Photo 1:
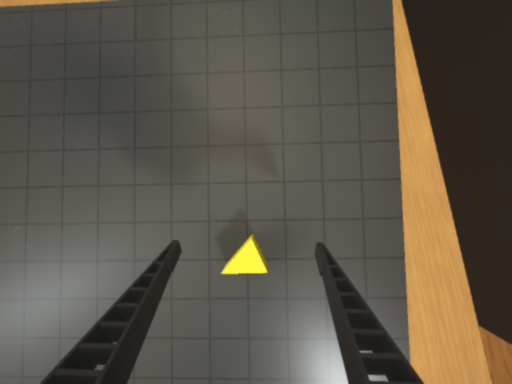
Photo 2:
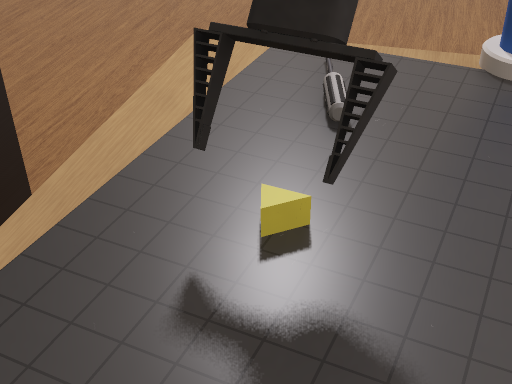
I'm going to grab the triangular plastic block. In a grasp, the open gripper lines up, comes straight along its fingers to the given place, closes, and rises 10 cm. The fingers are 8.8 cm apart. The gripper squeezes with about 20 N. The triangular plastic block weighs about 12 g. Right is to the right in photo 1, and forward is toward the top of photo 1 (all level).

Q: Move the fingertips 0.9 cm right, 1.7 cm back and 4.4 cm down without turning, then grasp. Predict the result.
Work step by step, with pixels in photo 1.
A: Open fingertips: [210, 254] and [312, 255]
Their height above the table: 1.5 cm
Way in: clear.
The fingers overlap it by 1.5 cm from their tips.
Width at the pads: 3.2 cm
Once gripped, the pads press on it about 15° from head-on.
Weight: about 12 g
Center of mass: [247, 257]
The pads can hold that.
Answer: It's held firmly, and lifts cleanly.

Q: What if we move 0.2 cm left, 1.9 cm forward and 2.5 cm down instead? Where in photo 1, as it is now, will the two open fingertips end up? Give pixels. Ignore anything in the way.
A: [191, 214] and [303, 215]

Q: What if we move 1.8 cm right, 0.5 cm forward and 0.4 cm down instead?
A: [209, 237] and [341, 239]

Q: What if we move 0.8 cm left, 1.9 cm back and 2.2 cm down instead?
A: [181, 264] and [296, 267]

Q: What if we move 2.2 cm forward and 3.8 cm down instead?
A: [199, 209] and [303, 210]

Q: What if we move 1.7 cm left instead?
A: [154, 245] and [288, 247]

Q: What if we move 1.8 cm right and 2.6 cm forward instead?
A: [208, 206] and [342, 207]

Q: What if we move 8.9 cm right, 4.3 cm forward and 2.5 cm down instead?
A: [308, 183] and [424, 184]
